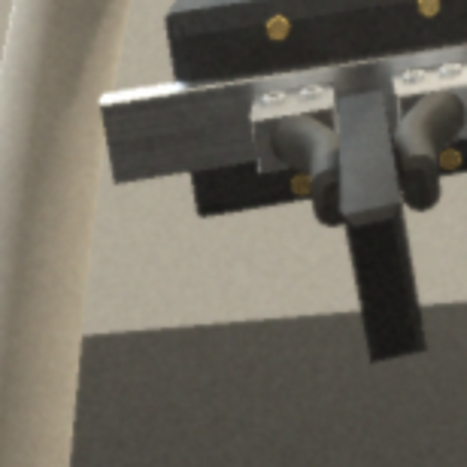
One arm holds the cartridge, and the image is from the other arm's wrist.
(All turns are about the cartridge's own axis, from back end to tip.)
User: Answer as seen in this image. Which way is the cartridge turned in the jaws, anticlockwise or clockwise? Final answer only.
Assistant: Anticlockwise
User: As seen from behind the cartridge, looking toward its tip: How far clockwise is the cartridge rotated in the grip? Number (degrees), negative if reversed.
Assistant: +2.3
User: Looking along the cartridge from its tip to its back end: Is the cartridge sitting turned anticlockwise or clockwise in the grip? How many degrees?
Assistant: 2.3° anticlockwise
